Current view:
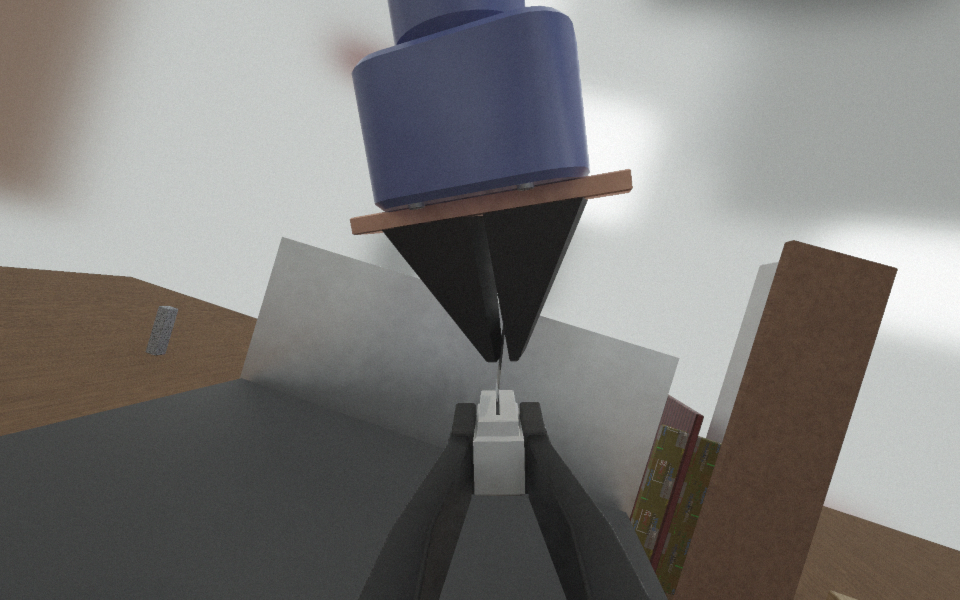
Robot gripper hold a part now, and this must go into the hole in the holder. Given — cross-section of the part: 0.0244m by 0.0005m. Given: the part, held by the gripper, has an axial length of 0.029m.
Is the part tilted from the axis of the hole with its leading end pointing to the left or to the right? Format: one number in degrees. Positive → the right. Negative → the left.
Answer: -8
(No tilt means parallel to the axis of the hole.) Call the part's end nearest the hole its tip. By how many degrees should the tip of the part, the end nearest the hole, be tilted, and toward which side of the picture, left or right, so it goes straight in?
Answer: 8° to the right
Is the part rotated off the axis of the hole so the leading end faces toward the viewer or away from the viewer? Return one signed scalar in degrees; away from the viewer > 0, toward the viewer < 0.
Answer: -6
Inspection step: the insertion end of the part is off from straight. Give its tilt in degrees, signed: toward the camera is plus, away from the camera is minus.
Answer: 6°
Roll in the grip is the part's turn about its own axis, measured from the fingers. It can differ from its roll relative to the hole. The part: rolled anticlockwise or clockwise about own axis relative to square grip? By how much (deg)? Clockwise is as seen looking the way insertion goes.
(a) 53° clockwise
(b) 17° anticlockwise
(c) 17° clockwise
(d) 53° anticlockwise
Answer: b
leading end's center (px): (496,394)
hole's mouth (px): (497,403)
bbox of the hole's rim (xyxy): [495, 393, 499, 414]
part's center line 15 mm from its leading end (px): (501,351)
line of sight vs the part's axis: 81°
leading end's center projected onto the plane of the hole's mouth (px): (496,405)
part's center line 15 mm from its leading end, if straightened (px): (495,352)
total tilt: 10°
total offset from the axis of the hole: 2.5 mm
